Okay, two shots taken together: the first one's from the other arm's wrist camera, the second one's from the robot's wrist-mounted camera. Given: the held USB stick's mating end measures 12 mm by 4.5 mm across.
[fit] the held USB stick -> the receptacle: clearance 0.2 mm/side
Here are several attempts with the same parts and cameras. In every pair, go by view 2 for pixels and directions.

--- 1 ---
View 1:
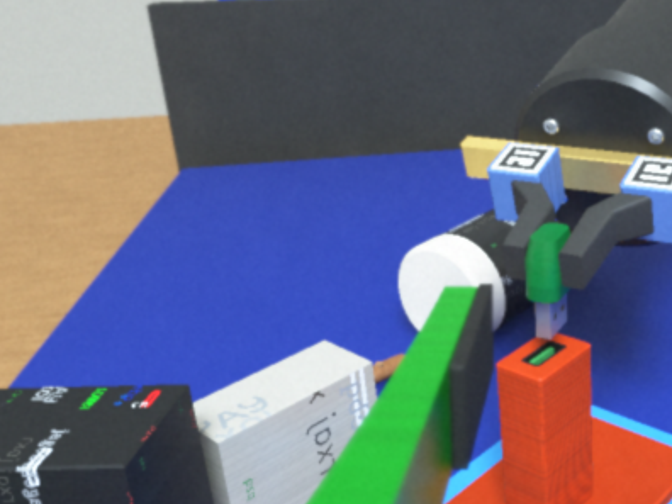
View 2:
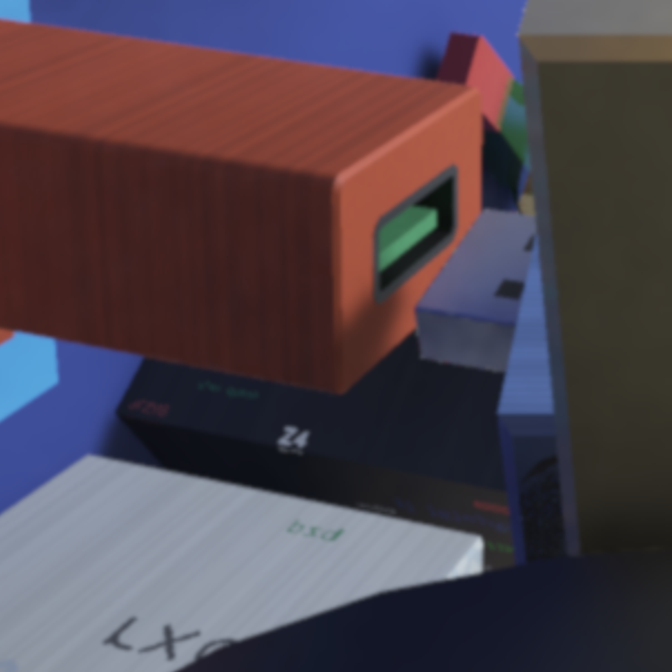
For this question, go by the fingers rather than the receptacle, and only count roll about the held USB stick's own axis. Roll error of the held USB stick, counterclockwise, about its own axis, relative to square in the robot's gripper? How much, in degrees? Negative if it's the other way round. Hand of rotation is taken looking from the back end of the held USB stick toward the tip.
0
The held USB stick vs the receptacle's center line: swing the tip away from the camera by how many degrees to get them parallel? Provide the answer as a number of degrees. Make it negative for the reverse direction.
0
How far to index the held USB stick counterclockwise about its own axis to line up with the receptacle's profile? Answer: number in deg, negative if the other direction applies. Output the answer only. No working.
-14
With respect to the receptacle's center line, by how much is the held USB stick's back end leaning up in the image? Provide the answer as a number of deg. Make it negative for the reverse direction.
1

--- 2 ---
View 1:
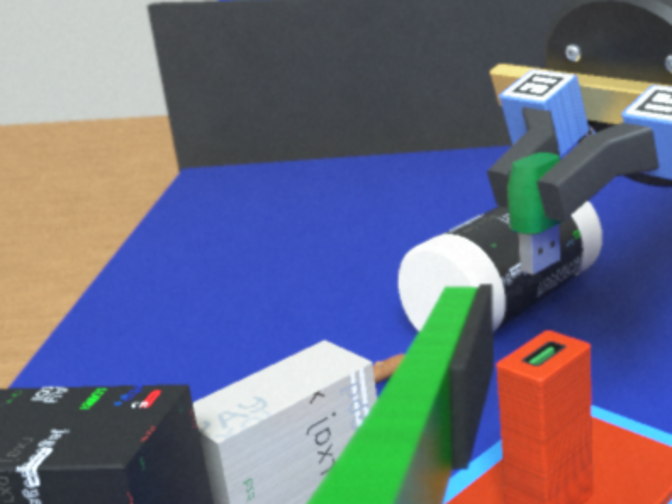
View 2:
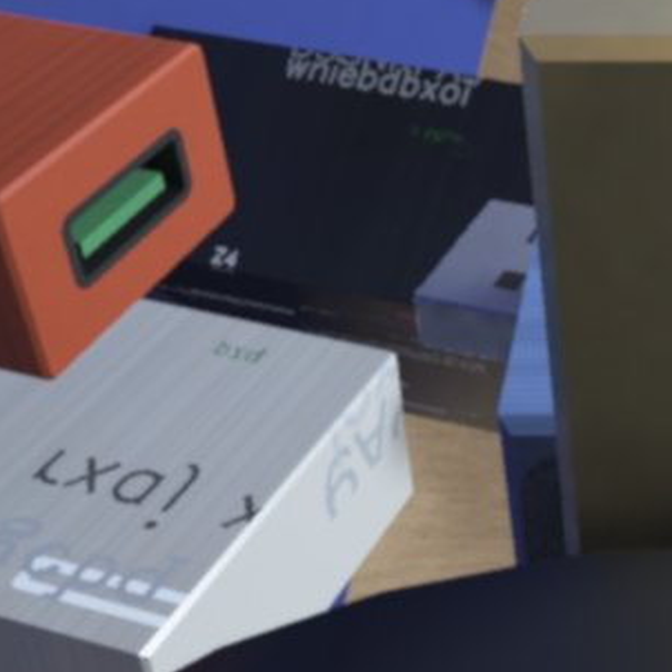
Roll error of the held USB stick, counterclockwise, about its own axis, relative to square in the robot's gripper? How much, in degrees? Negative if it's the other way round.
0
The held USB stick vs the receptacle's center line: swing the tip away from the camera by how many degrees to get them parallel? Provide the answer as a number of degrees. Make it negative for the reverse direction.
0
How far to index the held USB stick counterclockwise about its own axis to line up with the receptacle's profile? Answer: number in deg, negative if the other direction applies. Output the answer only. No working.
0
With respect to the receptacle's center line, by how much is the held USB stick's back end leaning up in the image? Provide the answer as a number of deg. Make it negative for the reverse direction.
0

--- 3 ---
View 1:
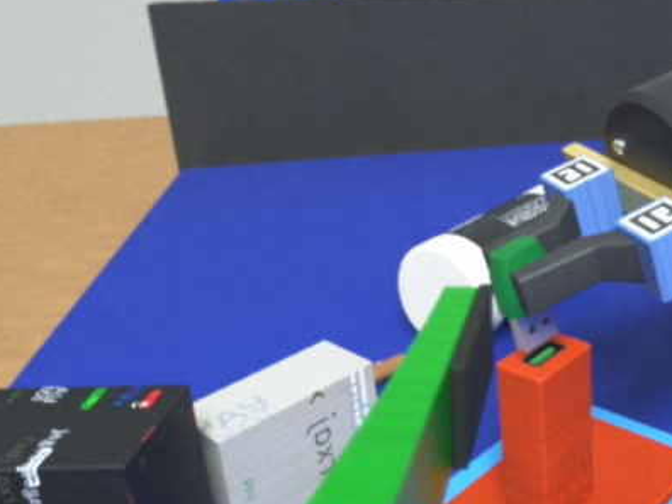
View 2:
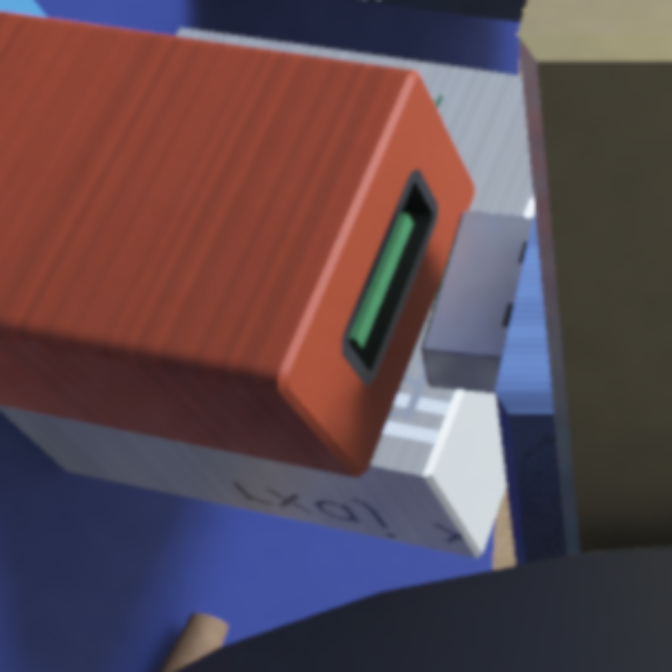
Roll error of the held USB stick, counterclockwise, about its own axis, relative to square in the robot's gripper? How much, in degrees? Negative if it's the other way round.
14
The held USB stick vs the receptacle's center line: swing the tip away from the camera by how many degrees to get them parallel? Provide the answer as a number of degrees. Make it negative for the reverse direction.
10
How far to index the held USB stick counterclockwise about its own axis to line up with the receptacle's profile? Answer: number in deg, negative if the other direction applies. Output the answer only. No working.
12
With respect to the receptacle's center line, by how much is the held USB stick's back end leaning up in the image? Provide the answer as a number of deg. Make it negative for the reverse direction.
4

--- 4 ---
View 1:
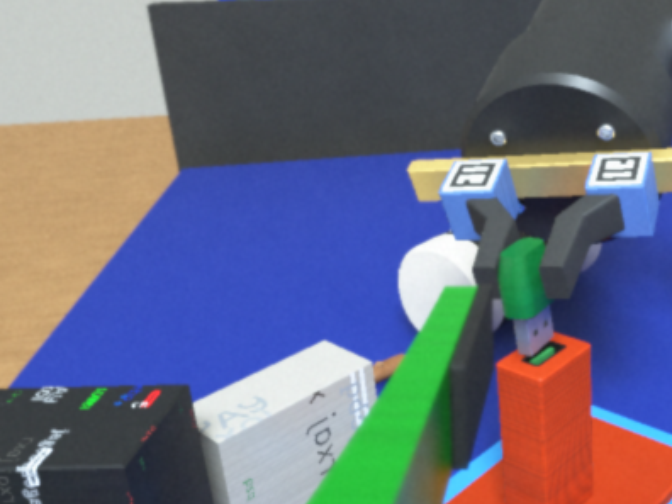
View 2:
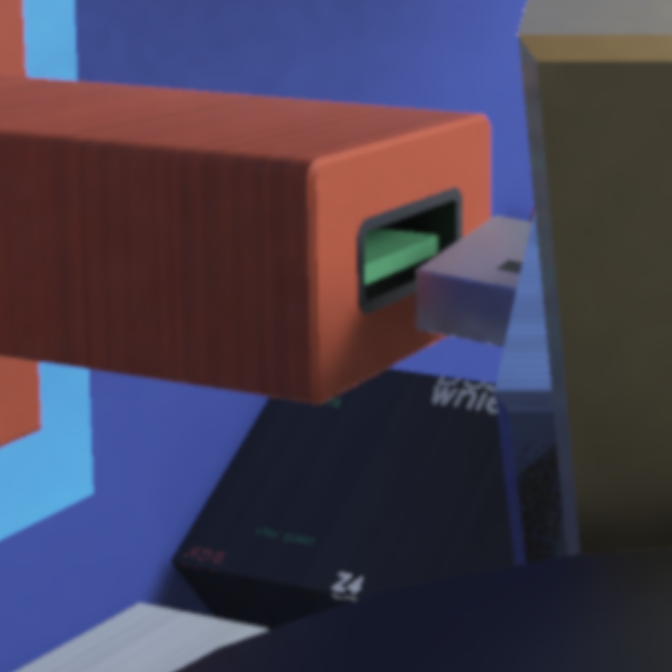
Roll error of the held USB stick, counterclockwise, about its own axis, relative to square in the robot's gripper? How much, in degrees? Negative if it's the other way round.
-16
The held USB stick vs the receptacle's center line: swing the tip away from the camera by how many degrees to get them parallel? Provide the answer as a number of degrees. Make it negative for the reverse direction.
4
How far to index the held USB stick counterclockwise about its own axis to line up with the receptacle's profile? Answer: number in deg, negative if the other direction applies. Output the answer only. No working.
-6
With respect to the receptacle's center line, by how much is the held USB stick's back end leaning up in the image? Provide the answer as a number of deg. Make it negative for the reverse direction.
-4

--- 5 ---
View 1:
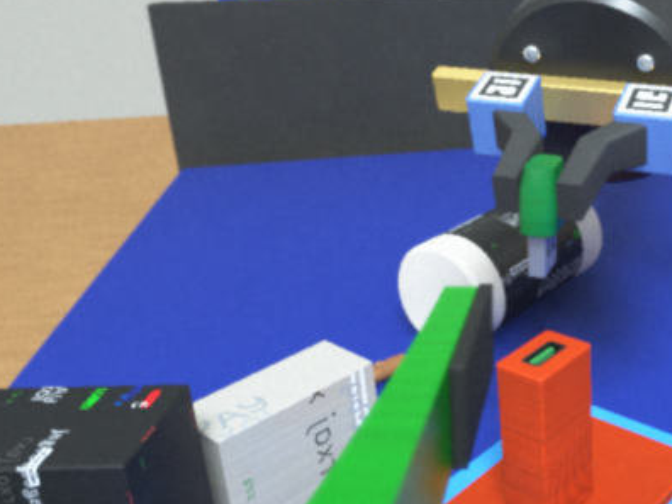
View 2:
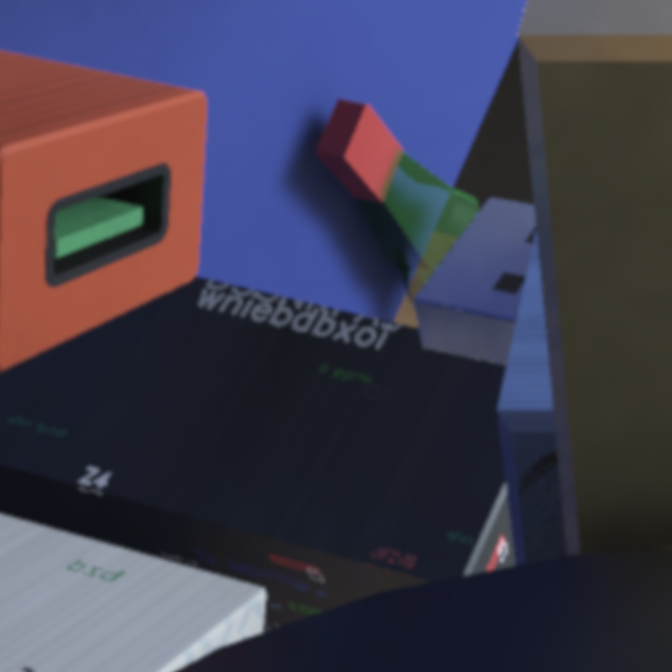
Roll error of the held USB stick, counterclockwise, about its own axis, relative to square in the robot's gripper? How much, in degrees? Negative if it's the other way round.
3
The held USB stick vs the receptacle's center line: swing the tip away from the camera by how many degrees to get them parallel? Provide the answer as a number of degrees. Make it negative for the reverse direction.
-2
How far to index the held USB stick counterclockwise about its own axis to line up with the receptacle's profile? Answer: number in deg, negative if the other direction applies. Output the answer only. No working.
-23
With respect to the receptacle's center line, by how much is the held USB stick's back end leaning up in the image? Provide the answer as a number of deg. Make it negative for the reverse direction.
1
